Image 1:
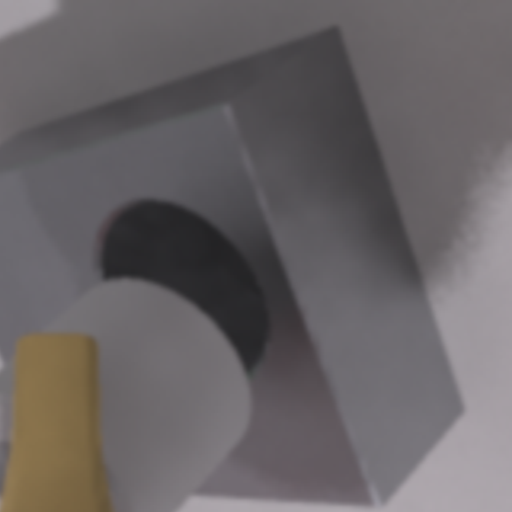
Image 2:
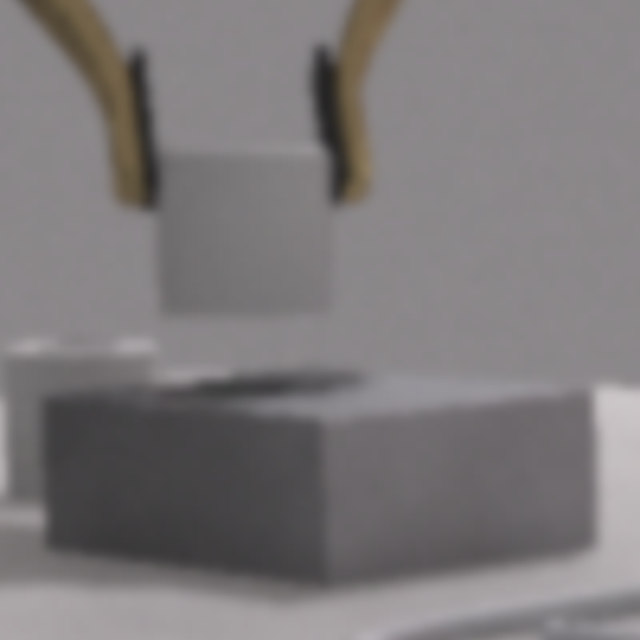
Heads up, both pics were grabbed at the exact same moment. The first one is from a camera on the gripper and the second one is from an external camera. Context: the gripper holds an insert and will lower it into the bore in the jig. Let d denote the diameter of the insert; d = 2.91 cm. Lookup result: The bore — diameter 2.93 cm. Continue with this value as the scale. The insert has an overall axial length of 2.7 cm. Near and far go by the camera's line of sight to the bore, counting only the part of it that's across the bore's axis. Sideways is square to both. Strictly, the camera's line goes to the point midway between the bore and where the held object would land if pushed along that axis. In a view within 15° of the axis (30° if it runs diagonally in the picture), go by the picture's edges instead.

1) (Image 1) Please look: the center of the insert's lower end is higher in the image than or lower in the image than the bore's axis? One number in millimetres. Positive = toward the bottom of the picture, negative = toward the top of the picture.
6.0

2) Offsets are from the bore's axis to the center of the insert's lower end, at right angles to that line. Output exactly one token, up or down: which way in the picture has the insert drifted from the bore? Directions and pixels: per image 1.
down

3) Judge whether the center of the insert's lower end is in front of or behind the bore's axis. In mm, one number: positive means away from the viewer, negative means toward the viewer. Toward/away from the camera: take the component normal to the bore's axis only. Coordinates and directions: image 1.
-0.8

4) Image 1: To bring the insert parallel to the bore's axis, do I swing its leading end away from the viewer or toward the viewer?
toward

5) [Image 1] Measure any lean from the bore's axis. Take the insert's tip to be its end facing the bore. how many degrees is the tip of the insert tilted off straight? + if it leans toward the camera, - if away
-2°
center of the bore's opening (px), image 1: (177, 299)
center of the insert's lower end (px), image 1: (157, 372)
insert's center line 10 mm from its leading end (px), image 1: (116, 414)
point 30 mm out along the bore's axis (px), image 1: (39, 412)
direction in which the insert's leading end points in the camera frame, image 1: [0.59, -0.60, 0.54]
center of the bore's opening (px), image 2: (237, 388)
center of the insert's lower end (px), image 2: (246, 316)
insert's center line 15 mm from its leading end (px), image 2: (244, 225)
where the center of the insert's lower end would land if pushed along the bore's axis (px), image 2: (248, 385)
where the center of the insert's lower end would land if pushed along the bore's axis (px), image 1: (206, 329)
